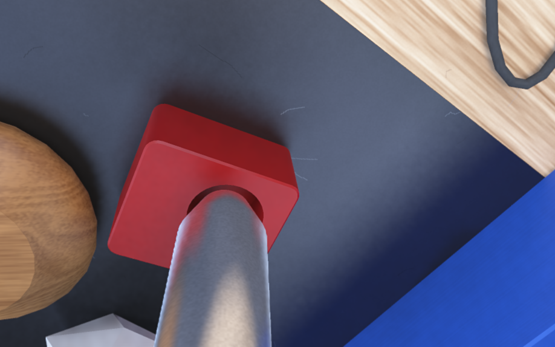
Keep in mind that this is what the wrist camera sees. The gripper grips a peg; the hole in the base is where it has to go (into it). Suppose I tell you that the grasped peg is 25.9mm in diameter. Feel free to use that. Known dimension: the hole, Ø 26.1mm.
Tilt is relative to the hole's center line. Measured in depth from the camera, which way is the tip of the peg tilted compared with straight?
Away from the camera

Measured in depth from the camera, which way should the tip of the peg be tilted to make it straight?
Toward the camera

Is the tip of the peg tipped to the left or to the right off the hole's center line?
right

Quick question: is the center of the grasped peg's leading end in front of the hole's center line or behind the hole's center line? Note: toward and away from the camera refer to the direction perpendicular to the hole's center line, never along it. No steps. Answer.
in front

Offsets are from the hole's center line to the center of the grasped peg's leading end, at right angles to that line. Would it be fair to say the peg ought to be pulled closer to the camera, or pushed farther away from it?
pushed
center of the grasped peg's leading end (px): (224, 212)
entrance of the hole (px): (225, 217)
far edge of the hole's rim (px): (225, 247)
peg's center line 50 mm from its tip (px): (215, 325)
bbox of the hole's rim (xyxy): [186, 184, 263, 247]
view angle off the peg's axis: 32°
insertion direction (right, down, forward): [-0.11, -0.51, 0.85]
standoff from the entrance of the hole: 12.2 mm
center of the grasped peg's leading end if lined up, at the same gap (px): (225, 239)
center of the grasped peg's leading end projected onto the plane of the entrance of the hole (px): (224, 191)
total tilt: 5°
